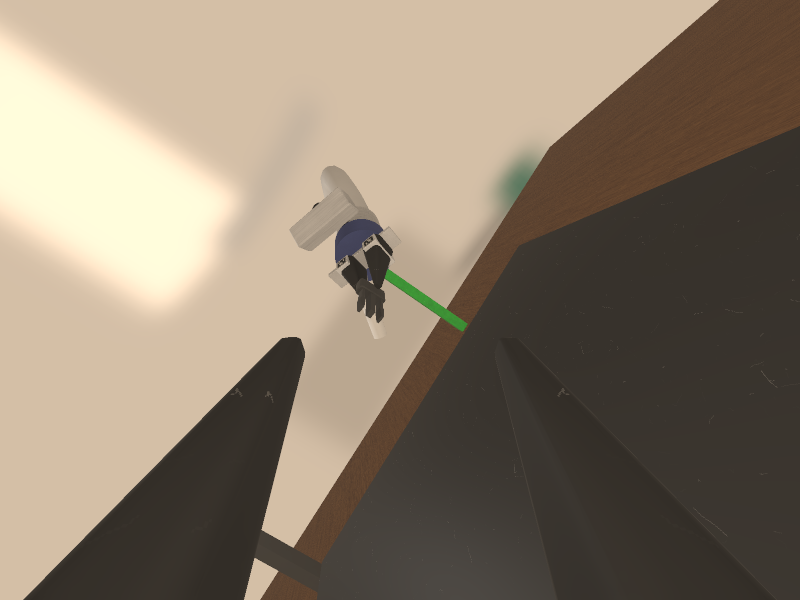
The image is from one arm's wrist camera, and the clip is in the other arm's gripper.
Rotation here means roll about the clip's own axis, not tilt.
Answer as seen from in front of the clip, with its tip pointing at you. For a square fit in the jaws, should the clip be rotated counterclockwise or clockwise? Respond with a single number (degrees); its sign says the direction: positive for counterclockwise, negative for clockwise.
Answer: -15
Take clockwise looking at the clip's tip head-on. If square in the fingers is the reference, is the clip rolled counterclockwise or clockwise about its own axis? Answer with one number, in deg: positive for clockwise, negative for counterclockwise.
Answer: -15
